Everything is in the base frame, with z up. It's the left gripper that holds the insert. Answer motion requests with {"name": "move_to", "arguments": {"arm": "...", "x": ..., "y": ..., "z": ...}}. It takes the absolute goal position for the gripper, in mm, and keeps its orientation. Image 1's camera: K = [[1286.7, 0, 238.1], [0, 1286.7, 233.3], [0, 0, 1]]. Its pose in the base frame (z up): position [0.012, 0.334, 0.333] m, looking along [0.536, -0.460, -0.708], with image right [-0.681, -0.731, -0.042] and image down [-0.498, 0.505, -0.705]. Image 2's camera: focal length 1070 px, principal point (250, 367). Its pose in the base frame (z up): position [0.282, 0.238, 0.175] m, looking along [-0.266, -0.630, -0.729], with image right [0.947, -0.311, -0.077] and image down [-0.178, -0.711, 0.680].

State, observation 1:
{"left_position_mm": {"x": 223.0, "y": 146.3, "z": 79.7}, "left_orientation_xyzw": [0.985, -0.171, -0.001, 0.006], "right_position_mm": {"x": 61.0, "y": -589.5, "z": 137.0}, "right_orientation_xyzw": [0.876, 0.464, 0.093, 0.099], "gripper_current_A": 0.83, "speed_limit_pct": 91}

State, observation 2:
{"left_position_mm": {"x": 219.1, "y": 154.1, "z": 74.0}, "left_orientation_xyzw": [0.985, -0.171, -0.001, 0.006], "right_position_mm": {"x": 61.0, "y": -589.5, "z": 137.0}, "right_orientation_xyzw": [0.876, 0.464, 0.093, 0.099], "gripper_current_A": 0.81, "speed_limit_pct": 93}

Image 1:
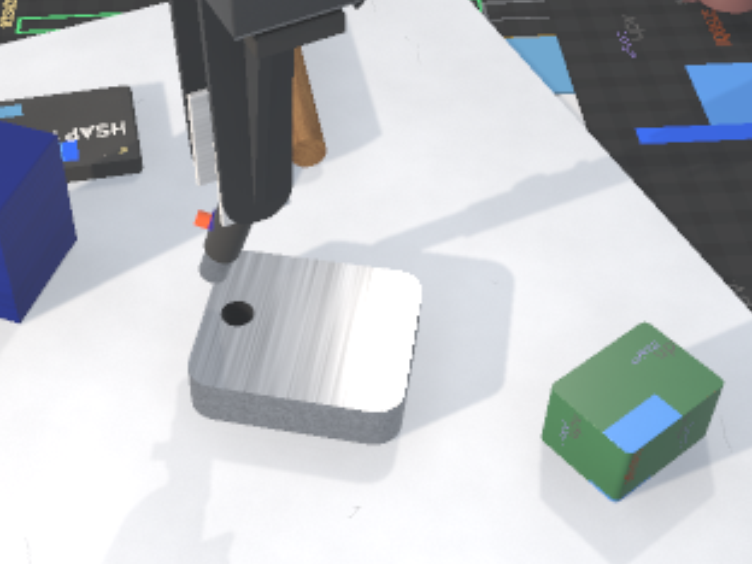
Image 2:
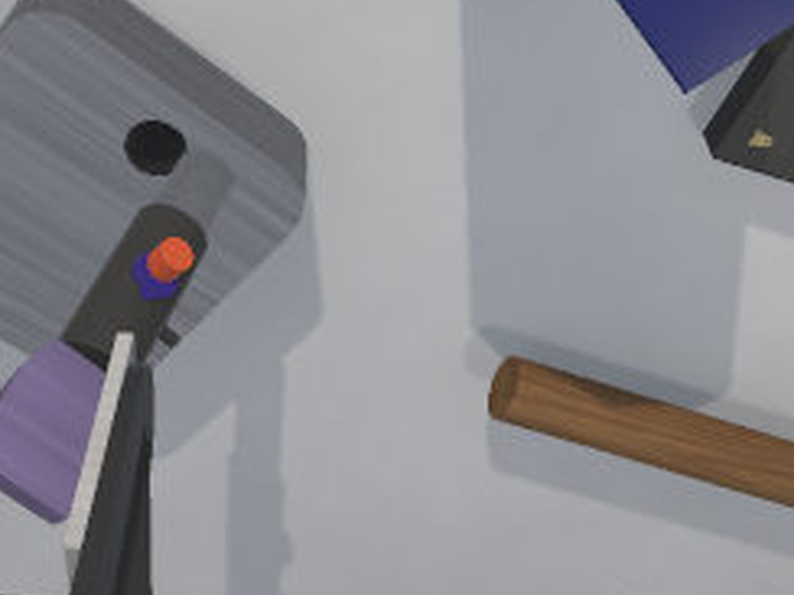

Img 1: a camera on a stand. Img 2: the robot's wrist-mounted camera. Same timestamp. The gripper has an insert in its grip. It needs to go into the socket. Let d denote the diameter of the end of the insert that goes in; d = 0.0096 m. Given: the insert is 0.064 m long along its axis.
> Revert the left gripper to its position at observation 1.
{"name": "move_to", "arguments": {"arm": "left", "x": 223.0, "y": 146.3, "z": 79.7}}
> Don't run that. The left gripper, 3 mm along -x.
{"name": "move_to", "arguments": {"arm": "left", "x": 216.1, "y": 154.1, "z": 74.0}}
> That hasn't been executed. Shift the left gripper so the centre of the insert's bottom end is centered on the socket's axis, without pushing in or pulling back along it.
{"name": "move_to", "arguments": {"arm": "left", "x": 208.3, "y": 154.0, "z": 74.0}}
